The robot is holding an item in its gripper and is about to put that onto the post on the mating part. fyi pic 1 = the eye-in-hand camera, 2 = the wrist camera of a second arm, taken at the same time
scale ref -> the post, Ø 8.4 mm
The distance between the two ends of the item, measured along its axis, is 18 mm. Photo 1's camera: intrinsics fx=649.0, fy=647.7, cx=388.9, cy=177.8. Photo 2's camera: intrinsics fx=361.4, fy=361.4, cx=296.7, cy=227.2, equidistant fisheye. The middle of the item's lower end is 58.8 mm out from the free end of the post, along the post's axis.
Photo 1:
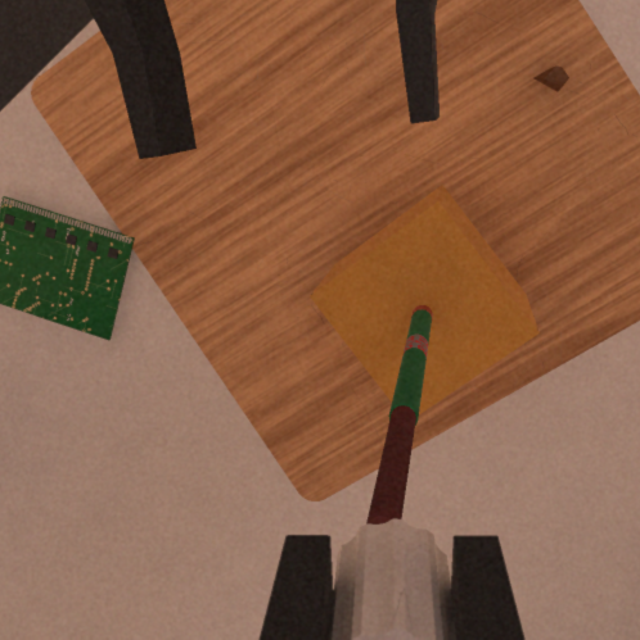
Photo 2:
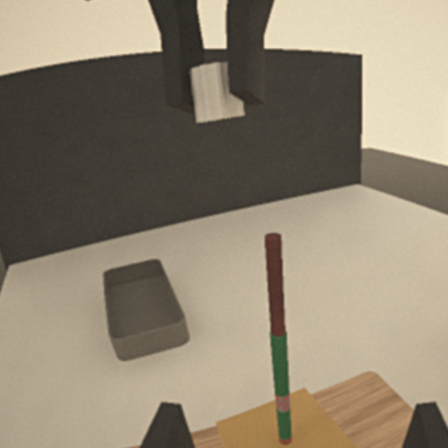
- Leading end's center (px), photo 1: (391, 569)
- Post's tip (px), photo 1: (382, 532)
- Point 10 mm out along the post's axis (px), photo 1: (376, 561)
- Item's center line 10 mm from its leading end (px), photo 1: (392, 629)
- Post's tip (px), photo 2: (272, 236)
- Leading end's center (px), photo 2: (220, 118)
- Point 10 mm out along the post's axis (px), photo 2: (272, 216)
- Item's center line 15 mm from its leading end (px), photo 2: (214, 76)
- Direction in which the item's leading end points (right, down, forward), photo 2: [0.12, 0.94, 0.31]
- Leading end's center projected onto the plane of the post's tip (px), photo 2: (233, 272)
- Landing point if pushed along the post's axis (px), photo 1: (418, 391)
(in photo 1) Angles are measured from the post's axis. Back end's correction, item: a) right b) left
b
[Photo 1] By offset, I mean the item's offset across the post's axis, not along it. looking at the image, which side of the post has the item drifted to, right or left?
right
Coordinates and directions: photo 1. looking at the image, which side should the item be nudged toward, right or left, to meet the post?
left
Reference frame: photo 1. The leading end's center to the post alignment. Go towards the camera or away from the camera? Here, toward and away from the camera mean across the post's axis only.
Away
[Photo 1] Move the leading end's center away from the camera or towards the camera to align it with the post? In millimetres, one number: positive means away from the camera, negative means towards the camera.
37.1
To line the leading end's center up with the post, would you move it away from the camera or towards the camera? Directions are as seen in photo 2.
Away
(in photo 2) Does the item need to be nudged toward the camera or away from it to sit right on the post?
Away from it
